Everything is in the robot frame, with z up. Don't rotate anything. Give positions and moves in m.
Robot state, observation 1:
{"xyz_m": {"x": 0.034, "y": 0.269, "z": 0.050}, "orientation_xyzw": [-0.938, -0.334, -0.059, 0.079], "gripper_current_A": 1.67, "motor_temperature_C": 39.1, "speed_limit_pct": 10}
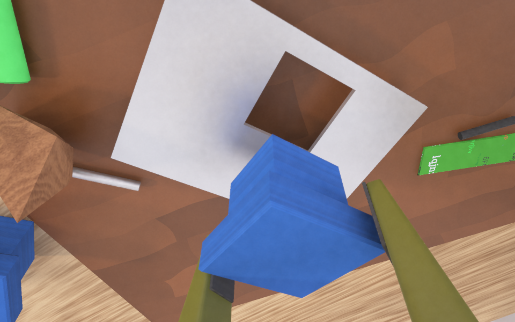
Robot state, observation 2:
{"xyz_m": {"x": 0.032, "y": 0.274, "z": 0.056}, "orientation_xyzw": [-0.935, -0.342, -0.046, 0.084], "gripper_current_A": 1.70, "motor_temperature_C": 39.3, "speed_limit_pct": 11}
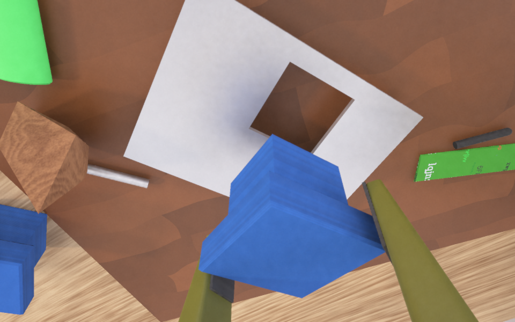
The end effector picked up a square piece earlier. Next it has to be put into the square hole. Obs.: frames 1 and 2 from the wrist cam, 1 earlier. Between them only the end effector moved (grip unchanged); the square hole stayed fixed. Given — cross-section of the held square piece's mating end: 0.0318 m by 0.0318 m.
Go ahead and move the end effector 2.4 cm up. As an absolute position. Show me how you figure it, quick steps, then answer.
Now at {"x": 0.032, "y": 0.274, "z": 0.056}
Move by {"x": 0.000, "y": 0.000, "z": 0.024}
x: 0.032 + 0.000 = 0.032
y: 0.274 + 0.000 = 0.274
z: 0.056 + 0.024 = 0.080
Answer: {"x": 0.032, "y": 0.274, "z": 0.080}
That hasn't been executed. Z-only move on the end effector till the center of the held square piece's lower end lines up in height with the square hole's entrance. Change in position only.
{"x": 0.000, "y": 0.000, "z": -0.020}
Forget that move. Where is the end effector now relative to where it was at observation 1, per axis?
{"x": -0.002, "y": 0.005, "z": 0.006}
